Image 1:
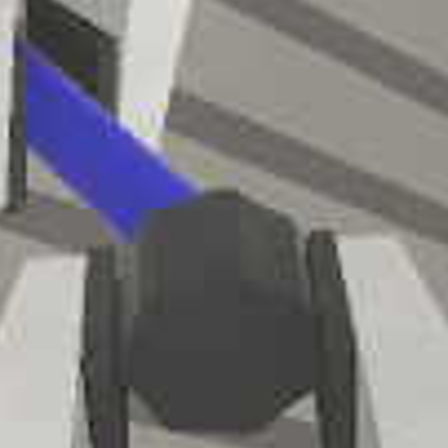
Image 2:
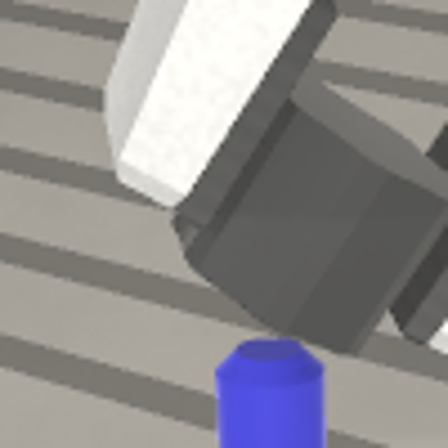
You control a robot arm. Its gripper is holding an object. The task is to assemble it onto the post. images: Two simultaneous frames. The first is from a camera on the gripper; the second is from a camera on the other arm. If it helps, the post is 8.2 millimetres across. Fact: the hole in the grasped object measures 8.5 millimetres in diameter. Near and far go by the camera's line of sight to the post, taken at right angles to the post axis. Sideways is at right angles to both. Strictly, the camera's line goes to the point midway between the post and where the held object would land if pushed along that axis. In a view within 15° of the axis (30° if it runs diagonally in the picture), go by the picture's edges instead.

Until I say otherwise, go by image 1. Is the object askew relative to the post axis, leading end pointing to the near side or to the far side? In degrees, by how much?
26° to the far side

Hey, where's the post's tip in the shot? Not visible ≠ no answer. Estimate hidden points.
[186, 239]

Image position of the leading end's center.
[214, 267]

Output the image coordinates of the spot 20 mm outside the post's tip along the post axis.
[323, 363]

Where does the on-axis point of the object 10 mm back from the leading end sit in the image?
[219, 334]

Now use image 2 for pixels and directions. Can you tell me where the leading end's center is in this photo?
[268, 288]

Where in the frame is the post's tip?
[269, 348]

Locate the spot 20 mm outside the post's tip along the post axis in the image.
[259, 75]

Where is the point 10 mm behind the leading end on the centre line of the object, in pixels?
[342, 174]

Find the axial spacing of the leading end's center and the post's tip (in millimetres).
4.6

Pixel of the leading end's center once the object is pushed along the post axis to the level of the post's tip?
[270, 348]

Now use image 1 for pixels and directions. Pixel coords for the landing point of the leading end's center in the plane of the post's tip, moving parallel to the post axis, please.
[185, 240]
